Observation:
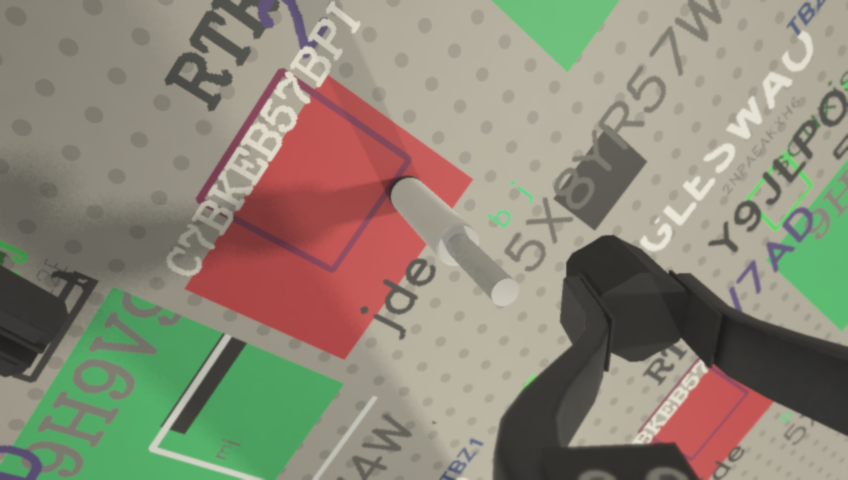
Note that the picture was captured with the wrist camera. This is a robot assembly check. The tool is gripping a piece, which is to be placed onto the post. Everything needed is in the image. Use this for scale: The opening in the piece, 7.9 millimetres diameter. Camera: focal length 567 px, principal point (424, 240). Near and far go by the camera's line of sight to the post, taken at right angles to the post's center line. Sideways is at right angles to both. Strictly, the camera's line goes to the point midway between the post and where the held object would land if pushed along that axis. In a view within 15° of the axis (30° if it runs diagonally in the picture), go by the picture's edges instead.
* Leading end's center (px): (604, 274)
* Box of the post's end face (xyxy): [491, 278, 519, 306]
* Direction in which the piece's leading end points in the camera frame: [-0.05, -0.36, 0.93]
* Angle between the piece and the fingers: 0°
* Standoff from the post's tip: 3 mm
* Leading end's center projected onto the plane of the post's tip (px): (597, 269)

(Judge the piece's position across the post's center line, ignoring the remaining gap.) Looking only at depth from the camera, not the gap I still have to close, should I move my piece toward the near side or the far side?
Toward the near side.

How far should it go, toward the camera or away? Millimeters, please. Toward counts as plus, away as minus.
+18 mm

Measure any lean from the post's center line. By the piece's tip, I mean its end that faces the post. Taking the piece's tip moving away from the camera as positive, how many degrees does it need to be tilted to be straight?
-13°

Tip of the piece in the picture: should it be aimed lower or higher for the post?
lower

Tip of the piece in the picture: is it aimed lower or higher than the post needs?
higher

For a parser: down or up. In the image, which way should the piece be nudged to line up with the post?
down

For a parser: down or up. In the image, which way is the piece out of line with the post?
up
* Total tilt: 16°
